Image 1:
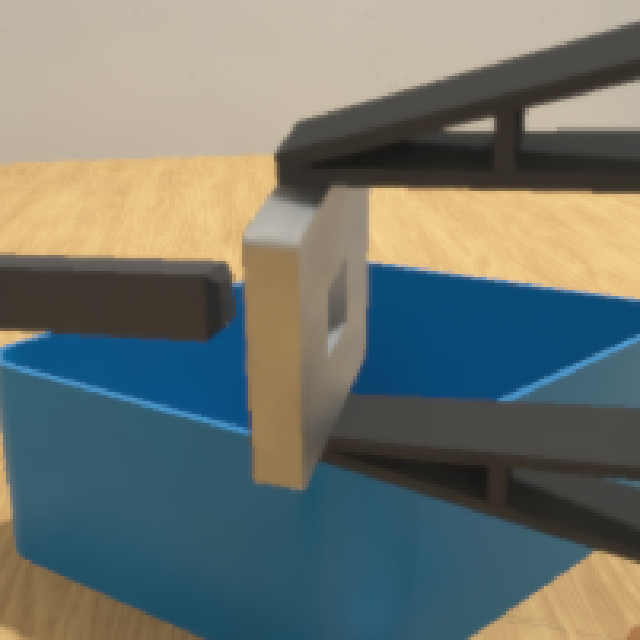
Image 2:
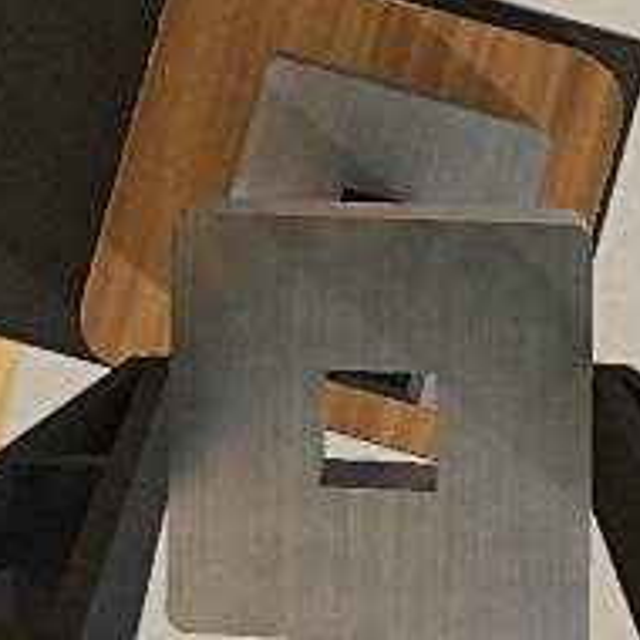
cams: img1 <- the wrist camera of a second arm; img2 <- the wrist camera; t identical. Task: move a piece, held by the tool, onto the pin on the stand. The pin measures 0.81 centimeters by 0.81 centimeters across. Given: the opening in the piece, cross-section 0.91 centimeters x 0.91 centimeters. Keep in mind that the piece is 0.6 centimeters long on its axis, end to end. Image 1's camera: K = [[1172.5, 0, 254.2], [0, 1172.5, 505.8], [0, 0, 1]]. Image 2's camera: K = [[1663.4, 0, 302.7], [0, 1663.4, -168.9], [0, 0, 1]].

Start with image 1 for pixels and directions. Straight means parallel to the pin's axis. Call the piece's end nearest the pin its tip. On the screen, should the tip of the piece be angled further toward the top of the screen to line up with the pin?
No
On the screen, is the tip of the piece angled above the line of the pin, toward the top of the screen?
Yes
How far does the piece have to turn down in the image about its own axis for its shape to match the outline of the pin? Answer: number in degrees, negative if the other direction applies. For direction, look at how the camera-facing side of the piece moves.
-15
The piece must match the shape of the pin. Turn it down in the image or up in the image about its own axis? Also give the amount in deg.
Up, 15 degrees
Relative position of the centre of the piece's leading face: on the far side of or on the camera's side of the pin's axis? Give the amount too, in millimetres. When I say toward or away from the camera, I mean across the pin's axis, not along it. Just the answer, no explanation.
Far side, 2 mm
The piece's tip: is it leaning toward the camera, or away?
toward
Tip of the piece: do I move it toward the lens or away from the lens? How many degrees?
Away from the lens, 2°
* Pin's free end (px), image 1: (227, 301)
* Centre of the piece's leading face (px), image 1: (287, 299)
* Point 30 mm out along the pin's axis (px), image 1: (477, 311)
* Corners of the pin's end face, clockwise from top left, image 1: (219, 284), (233, 275), (235, 317), (221, 327)
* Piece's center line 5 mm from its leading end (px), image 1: (327, 304)
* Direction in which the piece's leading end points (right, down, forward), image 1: [-0.95, -0.16, 0.25]
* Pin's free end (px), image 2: (385, 353)
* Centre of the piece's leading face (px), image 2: (381, 404)
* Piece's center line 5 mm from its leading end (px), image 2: (378, 425)
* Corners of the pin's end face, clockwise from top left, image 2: (364, 315), (423, 332), (407, 391), (348, 374)
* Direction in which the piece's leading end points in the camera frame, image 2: [0.09, 0.02, 1.00]
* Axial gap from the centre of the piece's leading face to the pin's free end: 7 mm
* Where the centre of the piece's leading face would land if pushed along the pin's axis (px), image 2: (378, 377)
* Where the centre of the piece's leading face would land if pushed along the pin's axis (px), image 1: (233, 297)
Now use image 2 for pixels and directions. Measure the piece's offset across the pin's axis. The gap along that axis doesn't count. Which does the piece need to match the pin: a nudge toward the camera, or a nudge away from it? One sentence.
It needs a nudge toward the camera.
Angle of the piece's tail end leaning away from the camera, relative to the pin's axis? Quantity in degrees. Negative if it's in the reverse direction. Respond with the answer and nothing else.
-1
